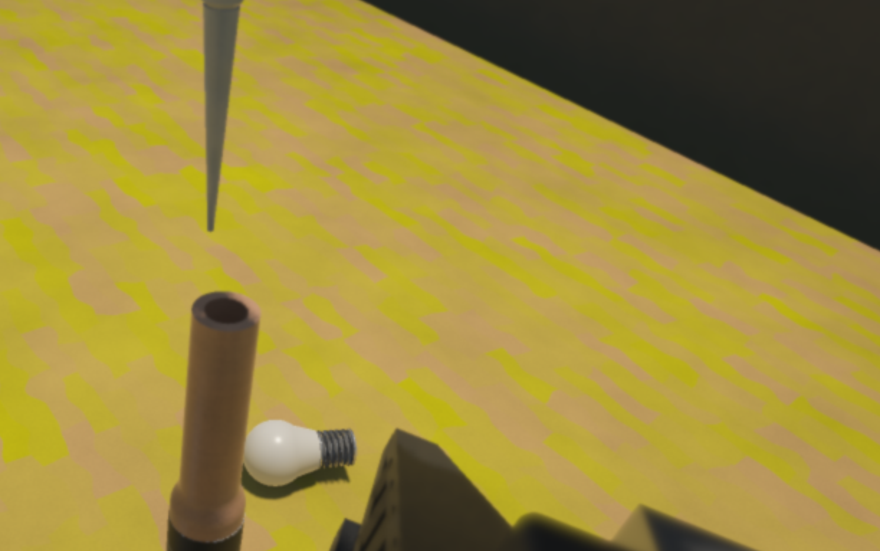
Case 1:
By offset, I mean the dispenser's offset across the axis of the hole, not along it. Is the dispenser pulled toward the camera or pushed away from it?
pushed

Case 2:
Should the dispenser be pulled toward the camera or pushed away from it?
pulled

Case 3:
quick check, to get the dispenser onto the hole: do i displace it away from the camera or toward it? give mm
toward the camera, 13 mm

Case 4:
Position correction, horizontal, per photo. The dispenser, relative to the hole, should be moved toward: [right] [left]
Right

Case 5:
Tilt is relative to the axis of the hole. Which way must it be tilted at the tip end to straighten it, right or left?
left

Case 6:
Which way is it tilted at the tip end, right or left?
right
